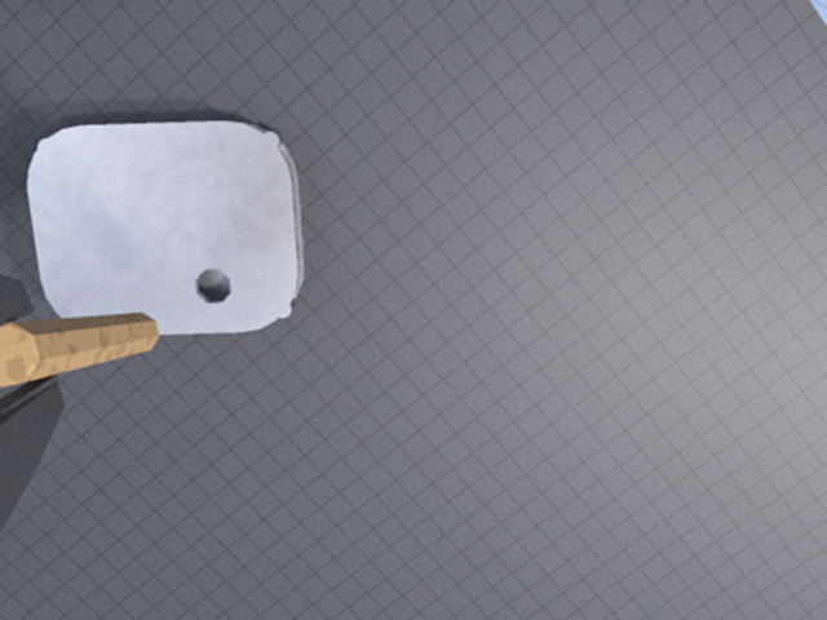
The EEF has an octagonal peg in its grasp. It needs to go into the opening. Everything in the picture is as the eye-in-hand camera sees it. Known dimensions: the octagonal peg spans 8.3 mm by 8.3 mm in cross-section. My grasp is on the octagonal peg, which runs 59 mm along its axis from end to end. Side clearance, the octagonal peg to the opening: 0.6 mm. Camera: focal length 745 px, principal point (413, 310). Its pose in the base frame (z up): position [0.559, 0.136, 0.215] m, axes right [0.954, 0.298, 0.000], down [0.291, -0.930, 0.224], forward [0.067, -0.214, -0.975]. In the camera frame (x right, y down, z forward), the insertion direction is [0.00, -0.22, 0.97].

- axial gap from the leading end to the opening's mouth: 47.2 mm
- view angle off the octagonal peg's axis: 17.0 degrees
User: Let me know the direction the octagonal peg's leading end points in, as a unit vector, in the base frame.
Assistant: [0.00, -0.21, -0.98]
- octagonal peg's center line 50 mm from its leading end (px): (33, 350)
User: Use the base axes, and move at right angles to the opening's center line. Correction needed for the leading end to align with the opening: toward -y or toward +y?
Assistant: +y
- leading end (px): (138, 332)
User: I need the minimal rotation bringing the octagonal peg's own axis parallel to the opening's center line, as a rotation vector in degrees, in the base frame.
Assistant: [12, 0, 0]
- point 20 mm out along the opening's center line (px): (191, 301)
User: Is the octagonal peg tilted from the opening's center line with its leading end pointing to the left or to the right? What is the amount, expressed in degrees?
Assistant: left, 3.5 degrees
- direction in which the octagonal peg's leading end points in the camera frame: [-0.06, -0.02, 1.00]
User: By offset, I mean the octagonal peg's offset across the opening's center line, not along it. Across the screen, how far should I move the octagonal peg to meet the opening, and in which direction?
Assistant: 3.5 mm to the right
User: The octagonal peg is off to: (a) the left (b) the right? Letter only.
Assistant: a
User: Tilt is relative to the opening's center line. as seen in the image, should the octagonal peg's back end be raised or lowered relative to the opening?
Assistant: it should be lowered.
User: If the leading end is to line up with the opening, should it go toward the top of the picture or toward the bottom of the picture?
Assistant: up
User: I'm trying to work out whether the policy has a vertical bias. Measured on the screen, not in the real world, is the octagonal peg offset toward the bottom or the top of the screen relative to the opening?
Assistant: Bottom
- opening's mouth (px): (213, 286)
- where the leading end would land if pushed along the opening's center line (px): (200, 289)
